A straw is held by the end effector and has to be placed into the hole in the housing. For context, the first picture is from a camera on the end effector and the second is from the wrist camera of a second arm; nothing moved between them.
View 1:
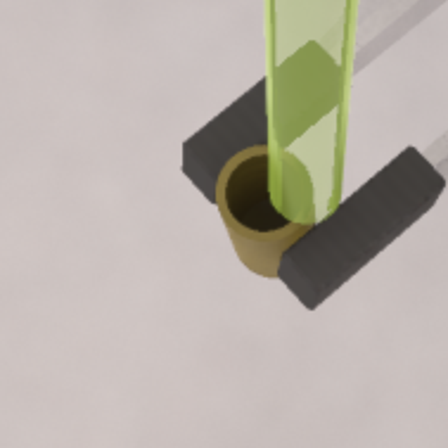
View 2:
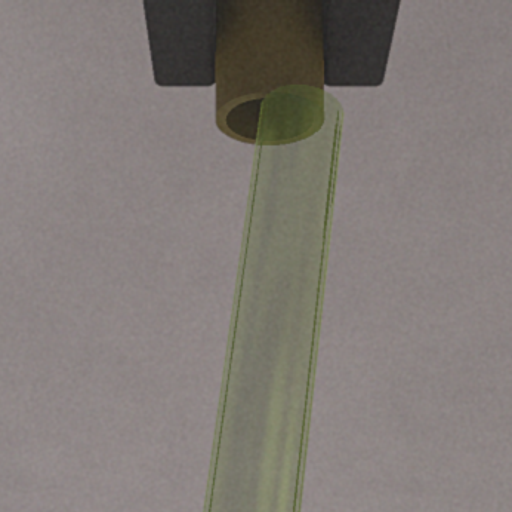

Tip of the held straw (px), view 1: [305, 190]
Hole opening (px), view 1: [264, 193]
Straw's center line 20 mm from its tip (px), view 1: [307, 125]
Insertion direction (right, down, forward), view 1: [0.01, 0.12, 0.99]
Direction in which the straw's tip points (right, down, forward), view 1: [-0.02, 0.31, 0.95]
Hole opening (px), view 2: [269, 120]
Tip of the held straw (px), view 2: [302, 112]
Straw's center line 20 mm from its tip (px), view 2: [283, 261]
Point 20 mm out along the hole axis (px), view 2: [270, 275]
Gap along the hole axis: 1.3 mm
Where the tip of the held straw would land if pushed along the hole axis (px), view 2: [302, 102]
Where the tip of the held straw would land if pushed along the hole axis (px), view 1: [306, 192]
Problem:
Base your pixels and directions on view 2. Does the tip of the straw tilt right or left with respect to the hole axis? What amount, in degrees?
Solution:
Right, 7°
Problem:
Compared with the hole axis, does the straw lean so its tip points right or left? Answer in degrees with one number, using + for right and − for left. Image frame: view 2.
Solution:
7
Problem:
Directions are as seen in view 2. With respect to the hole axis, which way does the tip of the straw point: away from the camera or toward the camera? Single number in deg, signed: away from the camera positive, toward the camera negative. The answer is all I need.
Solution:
9
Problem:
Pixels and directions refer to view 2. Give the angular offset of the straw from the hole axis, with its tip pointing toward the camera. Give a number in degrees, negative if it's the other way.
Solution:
-9
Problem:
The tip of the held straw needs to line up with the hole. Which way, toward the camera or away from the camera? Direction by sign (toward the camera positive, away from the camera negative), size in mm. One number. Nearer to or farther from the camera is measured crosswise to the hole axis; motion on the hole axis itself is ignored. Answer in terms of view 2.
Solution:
-4.2
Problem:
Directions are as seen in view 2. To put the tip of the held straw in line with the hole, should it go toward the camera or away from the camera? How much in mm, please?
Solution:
Away, 4.2 mm
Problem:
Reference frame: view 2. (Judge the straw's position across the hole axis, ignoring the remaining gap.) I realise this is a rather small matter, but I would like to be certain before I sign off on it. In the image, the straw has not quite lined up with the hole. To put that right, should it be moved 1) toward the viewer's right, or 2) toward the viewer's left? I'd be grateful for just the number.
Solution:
2
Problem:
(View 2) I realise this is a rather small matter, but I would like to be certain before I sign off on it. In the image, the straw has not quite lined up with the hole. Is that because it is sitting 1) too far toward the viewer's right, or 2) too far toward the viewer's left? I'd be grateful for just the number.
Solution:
1
